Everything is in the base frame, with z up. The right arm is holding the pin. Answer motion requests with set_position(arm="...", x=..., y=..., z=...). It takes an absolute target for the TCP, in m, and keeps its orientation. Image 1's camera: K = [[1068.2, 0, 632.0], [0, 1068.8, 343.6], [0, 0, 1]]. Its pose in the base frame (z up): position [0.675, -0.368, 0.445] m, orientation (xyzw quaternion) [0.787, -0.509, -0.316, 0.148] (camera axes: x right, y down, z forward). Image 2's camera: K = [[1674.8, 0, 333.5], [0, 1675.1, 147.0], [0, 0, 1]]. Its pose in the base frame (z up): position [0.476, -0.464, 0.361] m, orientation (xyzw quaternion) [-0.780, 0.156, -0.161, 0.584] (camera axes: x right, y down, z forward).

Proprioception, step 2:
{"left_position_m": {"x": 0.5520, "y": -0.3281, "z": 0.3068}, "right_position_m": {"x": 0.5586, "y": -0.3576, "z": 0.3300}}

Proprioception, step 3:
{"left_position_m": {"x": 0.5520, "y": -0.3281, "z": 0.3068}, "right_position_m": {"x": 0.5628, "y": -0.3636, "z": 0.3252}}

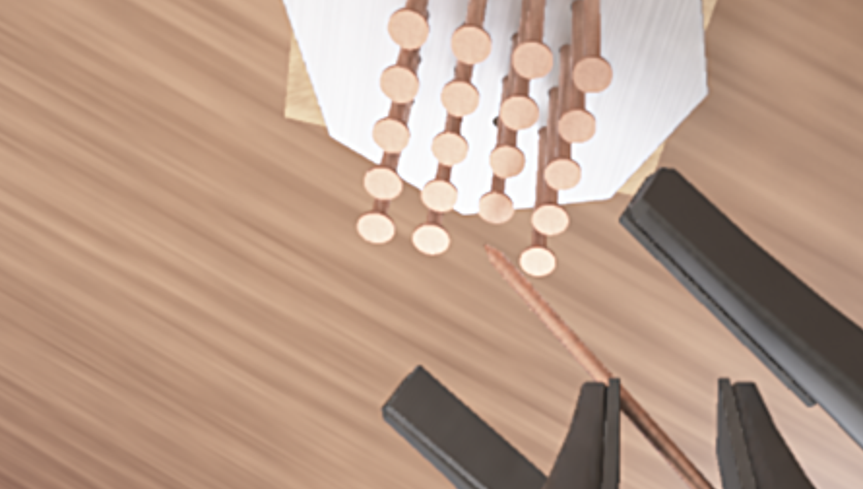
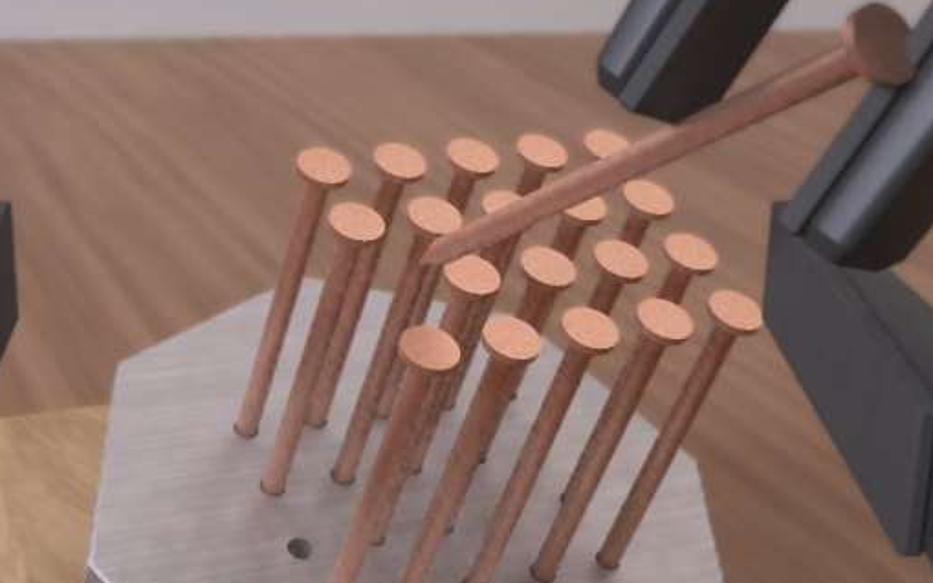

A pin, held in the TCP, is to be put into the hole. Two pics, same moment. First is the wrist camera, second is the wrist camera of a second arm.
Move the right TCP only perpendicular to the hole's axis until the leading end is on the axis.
set_position(arm="right", x=0.5598, y=-0.3640, z=0.3250)
